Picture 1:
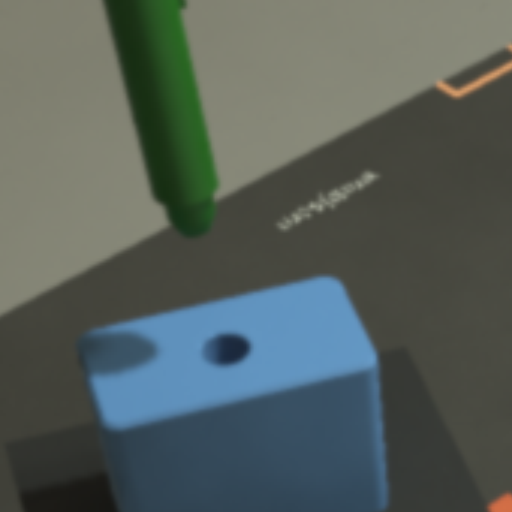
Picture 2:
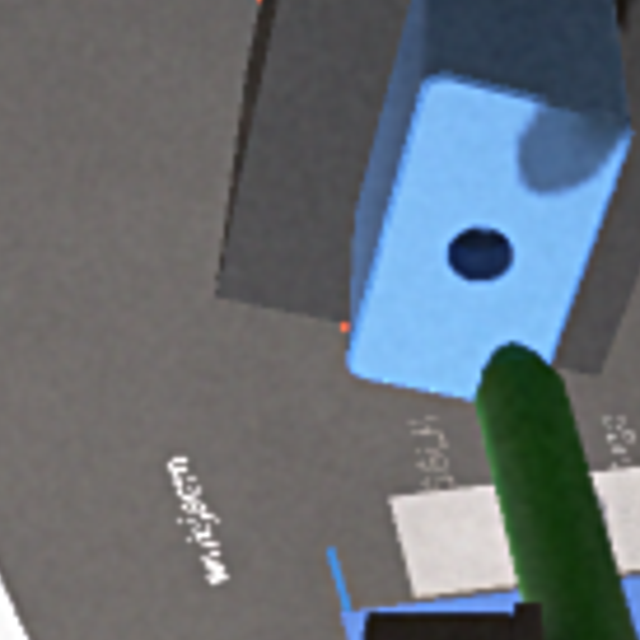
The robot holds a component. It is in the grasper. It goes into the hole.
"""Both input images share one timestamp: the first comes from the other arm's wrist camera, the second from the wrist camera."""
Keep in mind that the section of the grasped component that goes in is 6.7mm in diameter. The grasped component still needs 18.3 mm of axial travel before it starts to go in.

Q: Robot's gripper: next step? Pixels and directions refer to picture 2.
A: Tilt the component's rear end 7.6° left, pivoting on its tip. Shift the component 2.7 mm left. Then guide it straight in.
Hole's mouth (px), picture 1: (225, 348)
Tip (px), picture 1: (195, 229)
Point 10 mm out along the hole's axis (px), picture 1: (215, 290)
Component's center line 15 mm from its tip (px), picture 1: (169, 122)
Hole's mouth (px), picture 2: (480, 255)
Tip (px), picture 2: (510, 359)
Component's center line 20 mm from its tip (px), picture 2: (545, 490)
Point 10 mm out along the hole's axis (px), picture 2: (482, 311)
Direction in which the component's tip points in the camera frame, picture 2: [-0.22, -0.68, 0.70]
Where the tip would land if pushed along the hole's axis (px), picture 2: (506, 252)
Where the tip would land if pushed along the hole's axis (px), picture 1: (213, 339)
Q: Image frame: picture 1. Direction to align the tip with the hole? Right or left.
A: Right
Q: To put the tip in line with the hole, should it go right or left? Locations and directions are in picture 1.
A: Right
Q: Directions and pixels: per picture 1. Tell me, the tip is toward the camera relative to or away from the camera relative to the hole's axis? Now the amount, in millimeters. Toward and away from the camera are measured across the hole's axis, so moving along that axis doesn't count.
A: 2.3 mm away
